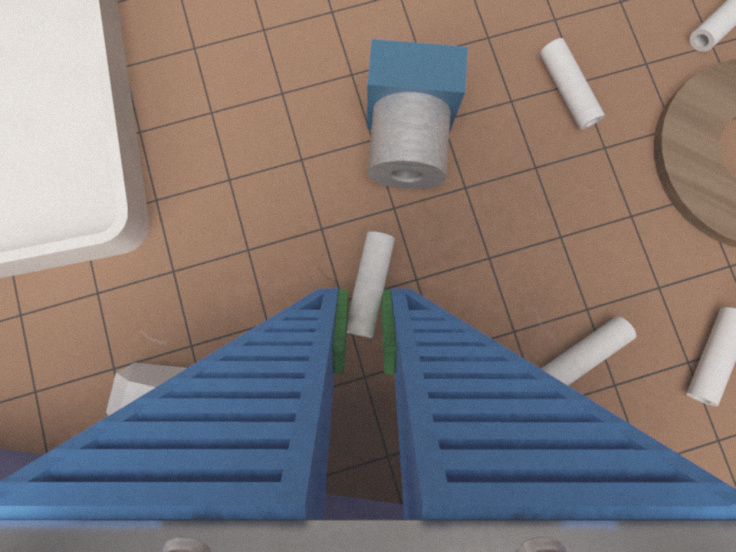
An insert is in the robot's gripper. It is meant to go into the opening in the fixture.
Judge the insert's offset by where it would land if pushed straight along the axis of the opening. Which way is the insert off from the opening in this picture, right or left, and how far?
Left, 5.0 mm
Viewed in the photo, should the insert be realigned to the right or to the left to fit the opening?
Right
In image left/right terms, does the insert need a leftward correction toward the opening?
No
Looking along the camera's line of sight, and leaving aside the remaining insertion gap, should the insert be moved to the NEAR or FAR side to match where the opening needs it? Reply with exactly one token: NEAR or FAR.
FAR
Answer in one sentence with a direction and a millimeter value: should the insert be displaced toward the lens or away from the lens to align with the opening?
It should be displaced 1.1 mm away from the lens.
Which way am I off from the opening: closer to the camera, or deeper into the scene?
Closer to the camera.
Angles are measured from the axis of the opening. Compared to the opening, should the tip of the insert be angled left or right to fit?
Left.
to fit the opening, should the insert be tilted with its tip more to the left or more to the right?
left
